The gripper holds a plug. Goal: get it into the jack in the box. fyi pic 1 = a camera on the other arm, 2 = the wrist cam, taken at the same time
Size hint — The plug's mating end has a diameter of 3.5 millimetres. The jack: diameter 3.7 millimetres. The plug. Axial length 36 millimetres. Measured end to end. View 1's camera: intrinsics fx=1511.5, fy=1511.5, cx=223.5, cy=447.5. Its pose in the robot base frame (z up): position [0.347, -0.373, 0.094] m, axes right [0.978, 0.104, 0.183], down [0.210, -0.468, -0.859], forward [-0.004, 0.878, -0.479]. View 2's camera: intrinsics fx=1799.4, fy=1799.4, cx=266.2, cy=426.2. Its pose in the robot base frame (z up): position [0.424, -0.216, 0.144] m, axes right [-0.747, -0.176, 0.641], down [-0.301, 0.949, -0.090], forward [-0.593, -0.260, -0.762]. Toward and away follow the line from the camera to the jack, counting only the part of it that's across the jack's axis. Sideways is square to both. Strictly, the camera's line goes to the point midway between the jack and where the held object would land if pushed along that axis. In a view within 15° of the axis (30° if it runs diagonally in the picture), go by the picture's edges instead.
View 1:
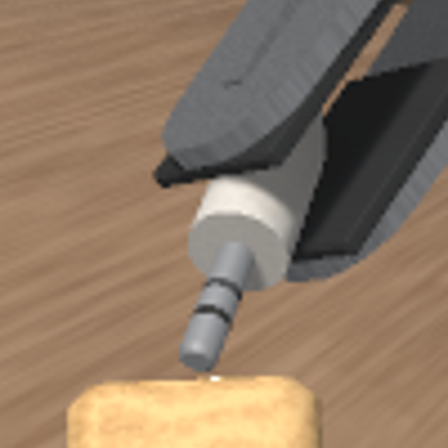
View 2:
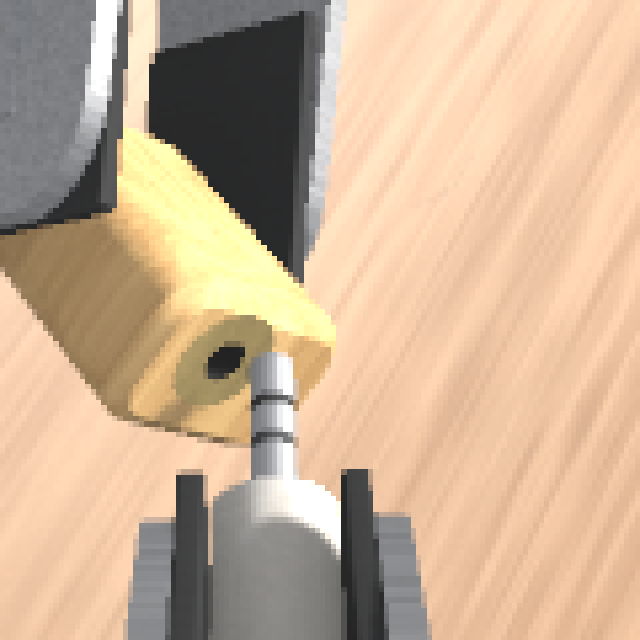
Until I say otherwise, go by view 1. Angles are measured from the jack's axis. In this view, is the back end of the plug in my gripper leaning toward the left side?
No
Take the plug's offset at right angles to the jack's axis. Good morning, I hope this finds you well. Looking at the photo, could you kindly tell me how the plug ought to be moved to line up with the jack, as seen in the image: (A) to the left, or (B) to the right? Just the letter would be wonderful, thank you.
B
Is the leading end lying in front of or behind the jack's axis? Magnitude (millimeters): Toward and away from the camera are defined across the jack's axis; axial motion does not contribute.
2.3 mm in front
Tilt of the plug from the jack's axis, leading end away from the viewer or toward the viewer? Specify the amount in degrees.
27° toward
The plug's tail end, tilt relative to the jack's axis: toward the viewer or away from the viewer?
away
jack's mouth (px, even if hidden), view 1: (220, 392)
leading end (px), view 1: (196, 361)
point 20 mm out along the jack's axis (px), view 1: (209, 177)
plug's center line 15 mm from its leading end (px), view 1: (240, 245)
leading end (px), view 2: (271, 361)
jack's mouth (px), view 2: (224, 361)
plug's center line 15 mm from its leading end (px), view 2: (274, 524)
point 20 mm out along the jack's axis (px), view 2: (368, 534)
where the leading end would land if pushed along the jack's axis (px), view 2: (256, 344)
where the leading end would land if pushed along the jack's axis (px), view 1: (197, 386)
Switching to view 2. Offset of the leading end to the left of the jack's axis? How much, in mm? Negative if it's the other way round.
-2.8
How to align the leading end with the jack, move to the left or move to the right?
left
